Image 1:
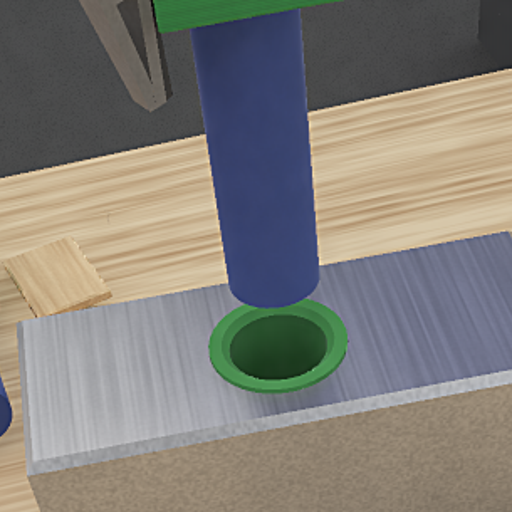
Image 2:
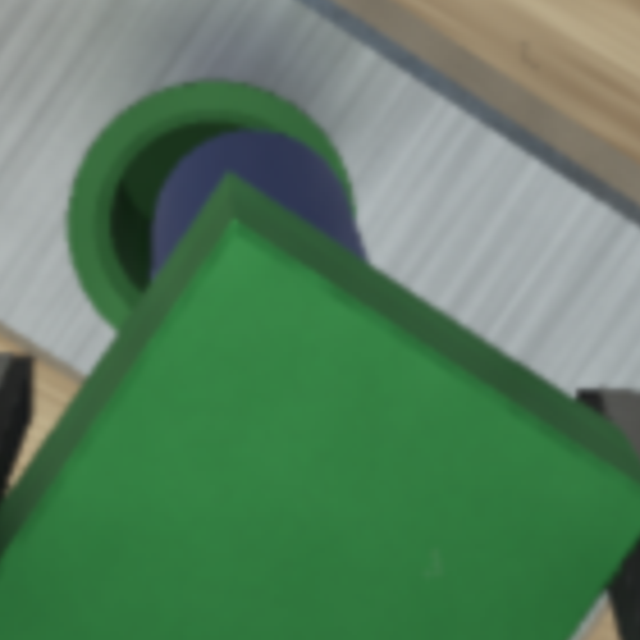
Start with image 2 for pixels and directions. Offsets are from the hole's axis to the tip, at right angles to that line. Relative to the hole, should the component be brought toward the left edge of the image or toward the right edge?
It should be brought toward the left edge.
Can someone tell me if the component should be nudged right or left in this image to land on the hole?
It should be nudged left.
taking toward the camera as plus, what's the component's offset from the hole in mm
+2.8 mm
